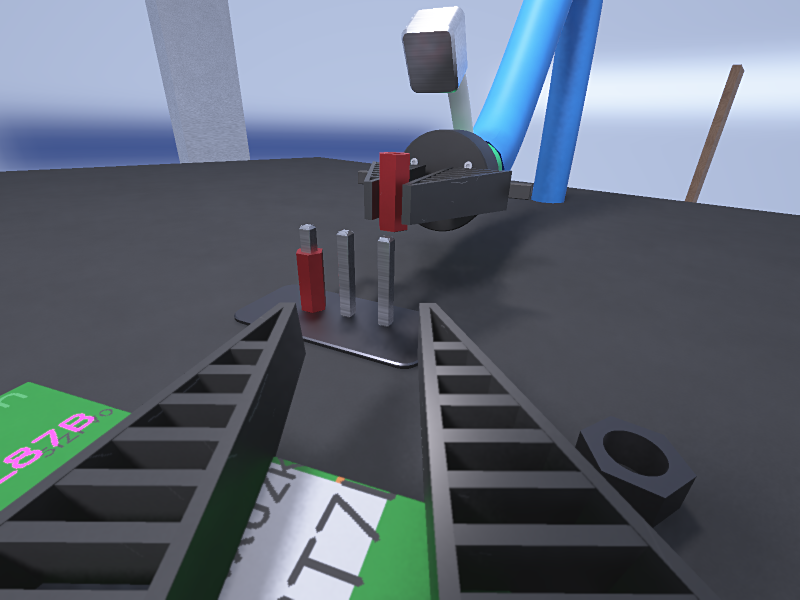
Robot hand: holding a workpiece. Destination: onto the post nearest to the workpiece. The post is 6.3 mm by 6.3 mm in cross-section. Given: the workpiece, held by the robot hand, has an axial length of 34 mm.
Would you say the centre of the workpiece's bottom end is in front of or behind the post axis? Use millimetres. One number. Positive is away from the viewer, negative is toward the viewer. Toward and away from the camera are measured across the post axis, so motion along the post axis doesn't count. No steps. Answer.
4.5
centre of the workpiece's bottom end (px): (393, 228)
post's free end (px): (386, 236)
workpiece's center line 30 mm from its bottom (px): (394, 161)
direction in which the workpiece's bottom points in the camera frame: [-0.03, 0.90, 0.43]
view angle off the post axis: 74 degrees
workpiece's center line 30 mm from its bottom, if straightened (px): (394, 161)
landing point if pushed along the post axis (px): (392, 234)
